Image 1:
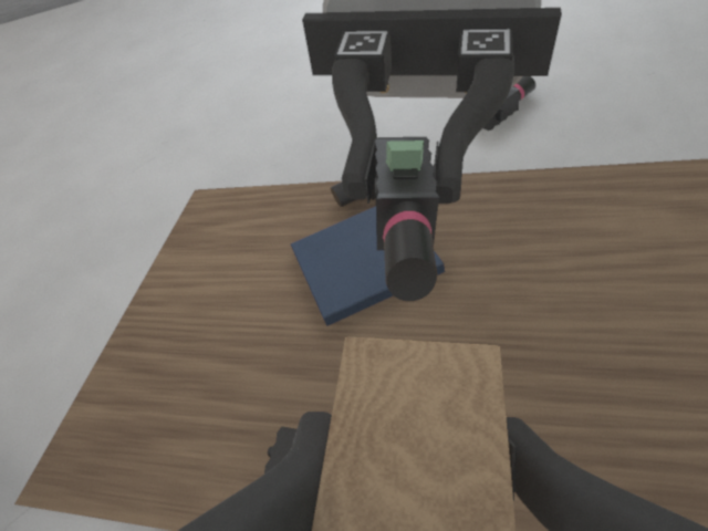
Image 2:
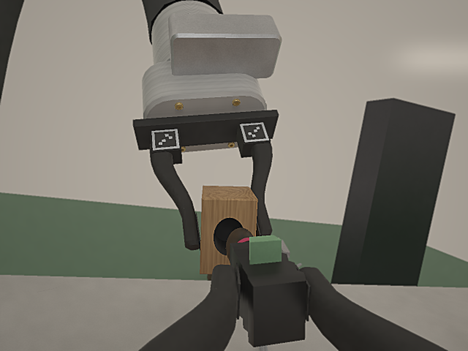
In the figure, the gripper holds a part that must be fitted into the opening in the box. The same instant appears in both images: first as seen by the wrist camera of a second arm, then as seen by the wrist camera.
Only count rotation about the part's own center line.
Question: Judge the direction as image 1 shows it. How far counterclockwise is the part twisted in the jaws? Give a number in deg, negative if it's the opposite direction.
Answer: -3
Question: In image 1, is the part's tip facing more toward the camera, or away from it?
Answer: toward
